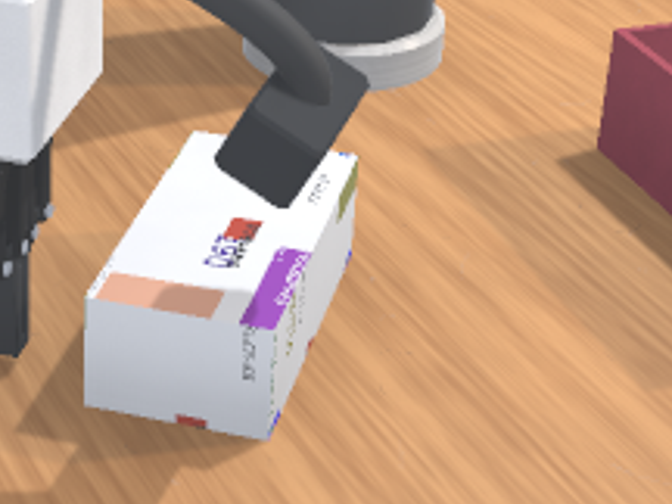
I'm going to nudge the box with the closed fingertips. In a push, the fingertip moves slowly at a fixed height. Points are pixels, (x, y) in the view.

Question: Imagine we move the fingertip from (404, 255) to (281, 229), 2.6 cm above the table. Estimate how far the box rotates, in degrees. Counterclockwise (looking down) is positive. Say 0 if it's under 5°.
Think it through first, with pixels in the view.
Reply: In the view, it goes mostly left.
The center of mass is at (227, 274). Projected to the push's height, it's at (228, 261).
The push's line passes above the center of mass.
Pushing left, above the center of mass, turns it counterclockwise.
Answer: 21
